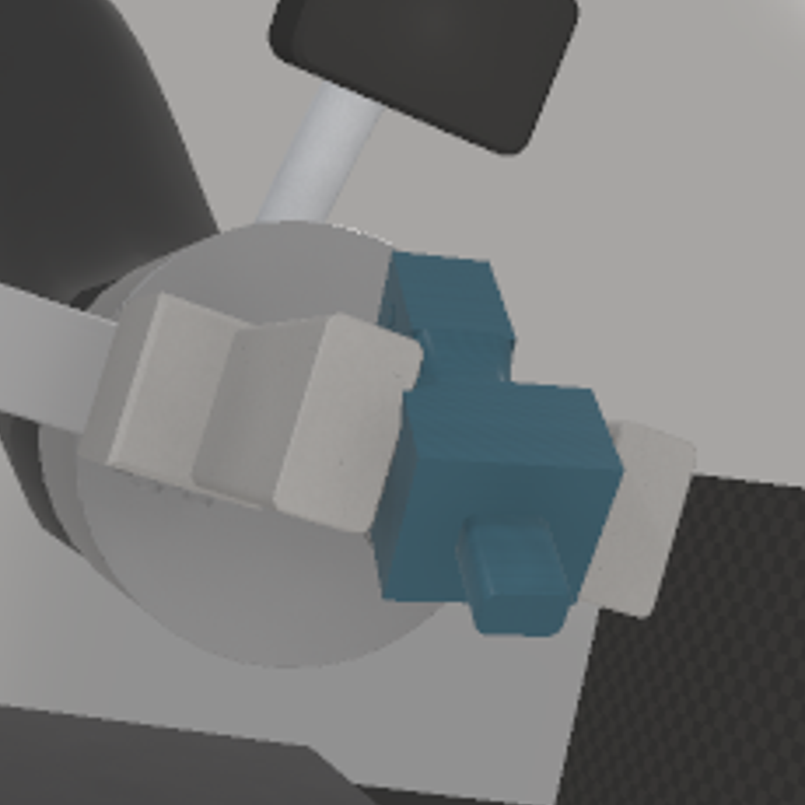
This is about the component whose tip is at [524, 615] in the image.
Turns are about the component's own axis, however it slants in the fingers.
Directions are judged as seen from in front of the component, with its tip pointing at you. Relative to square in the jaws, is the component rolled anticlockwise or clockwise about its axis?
Anticlockwise

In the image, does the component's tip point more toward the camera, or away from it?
Toward

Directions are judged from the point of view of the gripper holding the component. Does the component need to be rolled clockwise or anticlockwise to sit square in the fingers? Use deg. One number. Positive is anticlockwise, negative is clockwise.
+15.7

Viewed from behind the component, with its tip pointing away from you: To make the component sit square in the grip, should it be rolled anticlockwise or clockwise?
Anticlockwise
